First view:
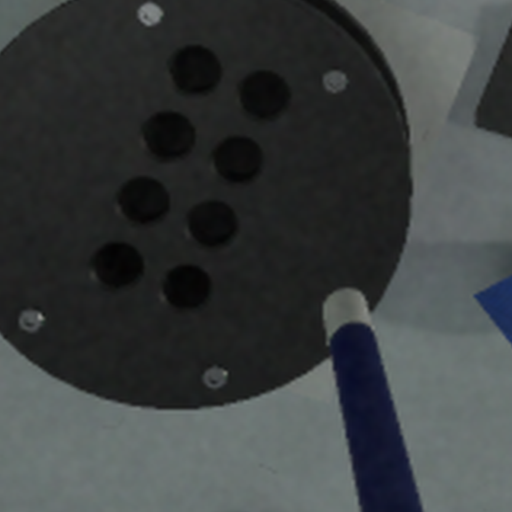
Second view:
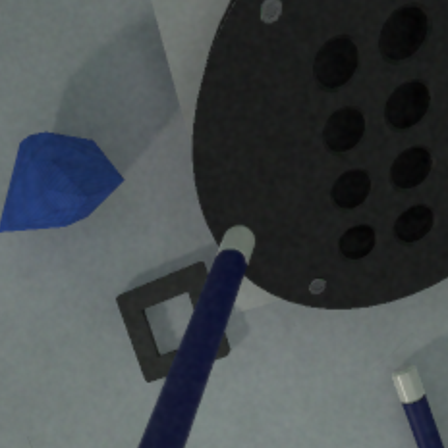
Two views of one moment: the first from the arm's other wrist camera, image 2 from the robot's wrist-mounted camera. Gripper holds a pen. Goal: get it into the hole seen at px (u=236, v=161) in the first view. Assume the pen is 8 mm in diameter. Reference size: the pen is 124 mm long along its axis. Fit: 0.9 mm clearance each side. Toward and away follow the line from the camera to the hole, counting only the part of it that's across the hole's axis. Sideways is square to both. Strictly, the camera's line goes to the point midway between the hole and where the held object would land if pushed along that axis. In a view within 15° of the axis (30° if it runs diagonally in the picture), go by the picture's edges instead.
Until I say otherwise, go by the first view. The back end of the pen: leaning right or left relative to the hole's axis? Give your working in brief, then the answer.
Leading end at (344, 306)
50 mm back along its center line: (387, 492)
If it were straight, that would be at (324, 485)
The difference has a component of 63.1 px right
At about 7.27 px/mm, that's 63.1 / 7.27 = 8.7 mm
Its back end leans asin(8.7 / 50) = 10° that way, so its leading end points left
So: right

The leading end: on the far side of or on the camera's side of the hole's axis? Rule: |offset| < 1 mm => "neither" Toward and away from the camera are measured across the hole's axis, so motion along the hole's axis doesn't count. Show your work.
The first view: leading end at (344, 306), hole at (236, 161)
The second view: leading end at (239, 239), hole at (352, 191)
Let g be the gap along the axis, d the offset away from the first view's camera, and s the offset to the right in the first view
s ≈ 27.3 mm
In the first view it looks 16.7 mm out along the axis: 0.36 g + 0.92 d - 0.16 s = 16.7
In the second view it looks -1.8 mm out along the axis: 0.35 g - 0.94 d - 0.03 s = -1.8
Solving: g = 28.6 mm, d = 11.7 mm
So: far side

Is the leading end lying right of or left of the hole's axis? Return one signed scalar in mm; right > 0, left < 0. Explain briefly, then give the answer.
Leading end at (344, 306), hole at (236, 161)
Gap along the axis ≈ 28.4 mm
Pushed straight in, it lands at (350, 241)
Its miss has a component of 130.6 px right
Scale that way ≈ 4.78 px/mm
Offset = 130.6 / 4.78 = 27.3 mm
So: 27.3
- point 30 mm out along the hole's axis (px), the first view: (210, 218)
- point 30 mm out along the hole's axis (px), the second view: (365, 235)
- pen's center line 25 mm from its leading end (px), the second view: (219, 292)
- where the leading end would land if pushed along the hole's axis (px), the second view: (241, 198)
